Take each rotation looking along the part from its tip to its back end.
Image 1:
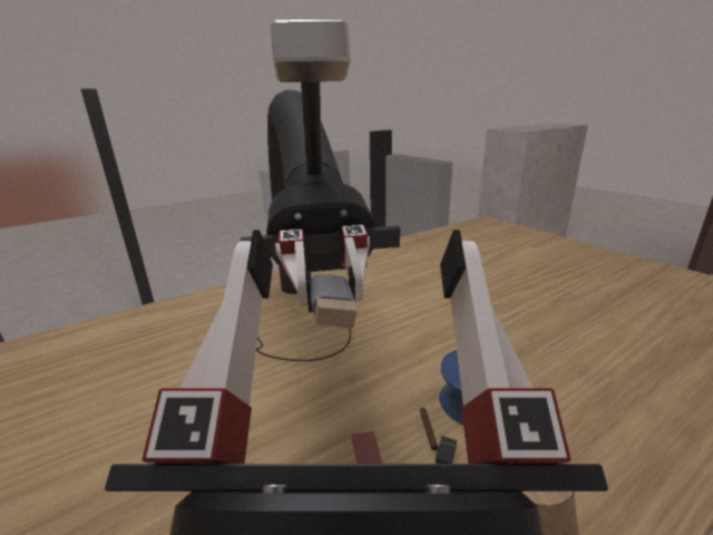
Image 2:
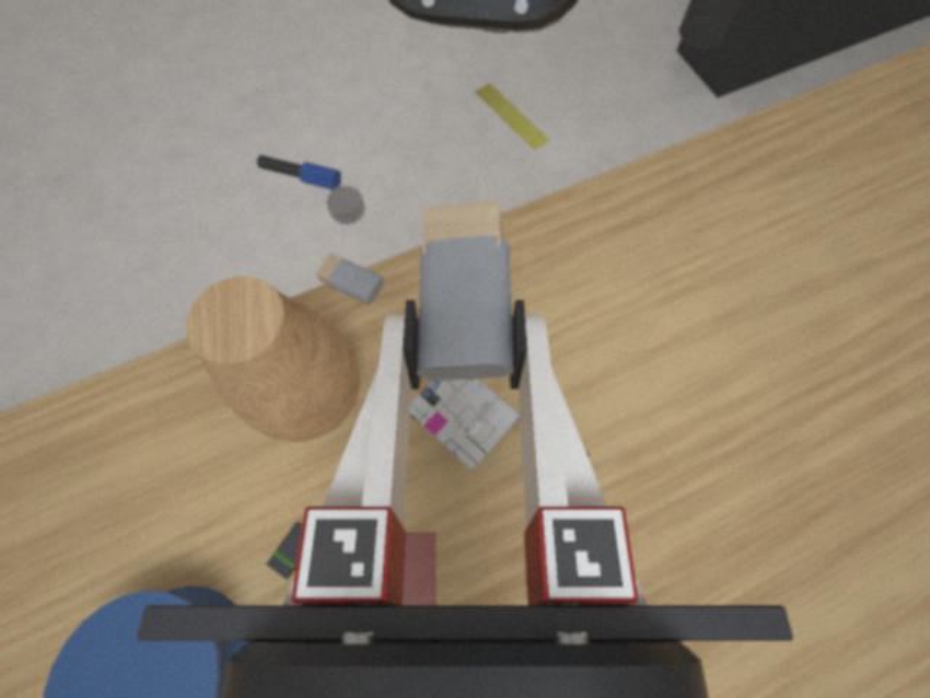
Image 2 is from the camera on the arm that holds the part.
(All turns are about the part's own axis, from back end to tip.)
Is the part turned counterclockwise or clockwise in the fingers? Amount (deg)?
11° clockwise
